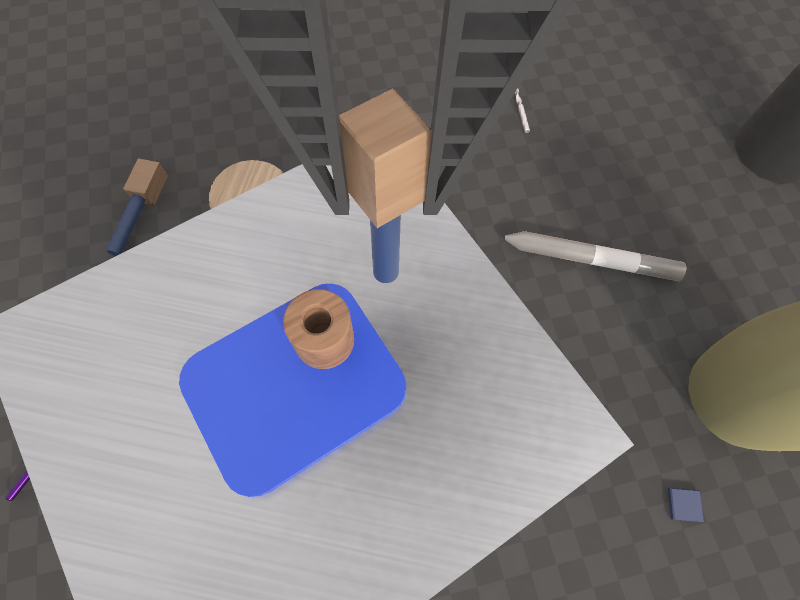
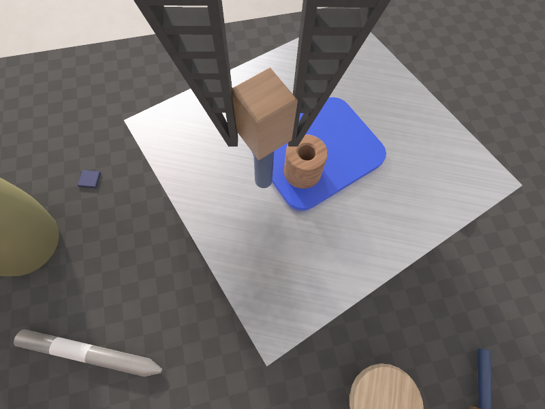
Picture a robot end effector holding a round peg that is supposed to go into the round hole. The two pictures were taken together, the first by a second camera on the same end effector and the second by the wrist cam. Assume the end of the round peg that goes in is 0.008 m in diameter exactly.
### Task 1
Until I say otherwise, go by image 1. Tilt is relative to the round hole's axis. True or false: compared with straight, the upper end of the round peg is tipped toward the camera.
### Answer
False
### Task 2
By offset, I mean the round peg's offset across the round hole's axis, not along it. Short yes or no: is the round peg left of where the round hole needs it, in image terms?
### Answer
No
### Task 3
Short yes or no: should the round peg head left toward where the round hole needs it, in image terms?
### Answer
Yes
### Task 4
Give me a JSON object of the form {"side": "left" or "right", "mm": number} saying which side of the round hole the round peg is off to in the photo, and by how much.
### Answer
{"side": "right", "mm": 23.1}
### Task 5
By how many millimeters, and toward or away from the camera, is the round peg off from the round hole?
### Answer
11.5 mm away from the camera.
